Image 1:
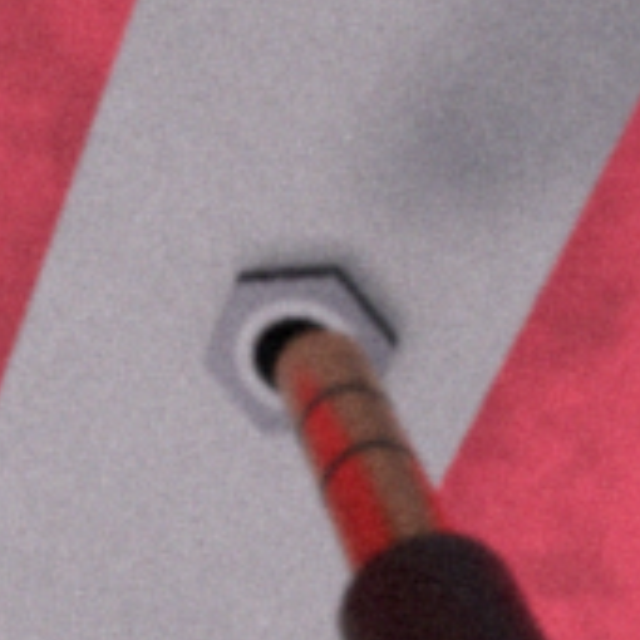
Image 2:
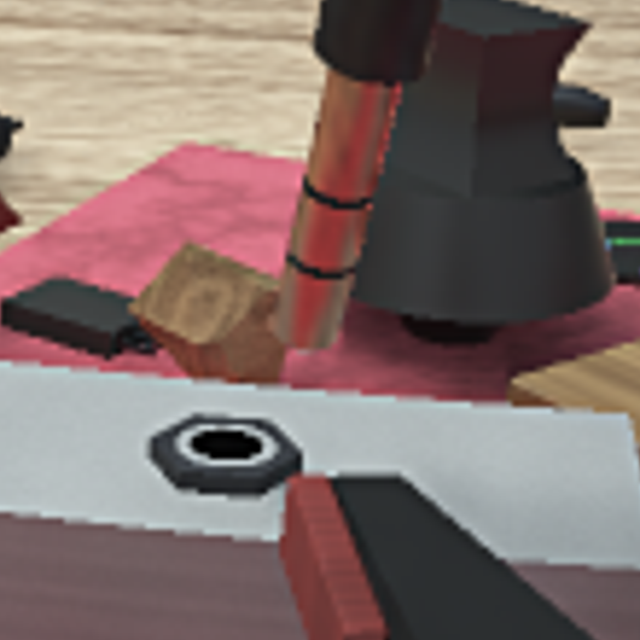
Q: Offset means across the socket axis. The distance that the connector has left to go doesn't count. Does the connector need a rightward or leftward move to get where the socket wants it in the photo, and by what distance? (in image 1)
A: Leftward, 2 mm
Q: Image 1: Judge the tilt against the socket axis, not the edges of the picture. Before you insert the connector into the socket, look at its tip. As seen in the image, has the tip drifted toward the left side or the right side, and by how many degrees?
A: The left side, 16 degrees
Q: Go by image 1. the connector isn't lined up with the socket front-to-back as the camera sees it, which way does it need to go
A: back, away from the camera
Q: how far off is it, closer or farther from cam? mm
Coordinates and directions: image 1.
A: closer, 6 mm
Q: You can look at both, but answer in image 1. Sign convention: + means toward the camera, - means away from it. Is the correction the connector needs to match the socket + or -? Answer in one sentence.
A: The correction is -.
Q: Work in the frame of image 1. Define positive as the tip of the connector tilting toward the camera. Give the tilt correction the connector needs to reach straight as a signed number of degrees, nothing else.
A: 6
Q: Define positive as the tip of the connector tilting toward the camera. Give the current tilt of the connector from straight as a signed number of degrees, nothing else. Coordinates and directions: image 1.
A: -6
